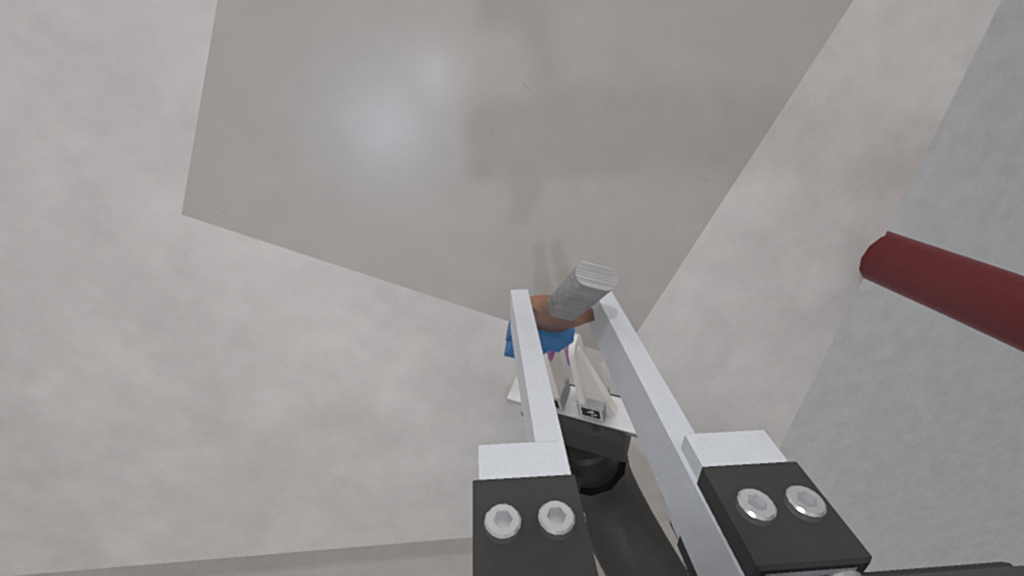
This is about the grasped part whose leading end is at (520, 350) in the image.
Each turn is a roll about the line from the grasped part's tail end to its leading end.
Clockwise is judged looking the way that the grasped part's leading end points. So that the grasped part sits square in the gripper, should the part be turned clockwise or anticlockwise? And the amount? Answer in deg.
anticlockwise, 12.9°

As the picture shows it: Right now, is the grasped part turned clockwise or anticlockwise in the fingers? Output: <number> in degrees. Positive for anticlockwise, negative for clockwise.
-12.9

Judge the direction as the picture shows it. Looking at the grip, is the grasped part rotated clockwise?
yes
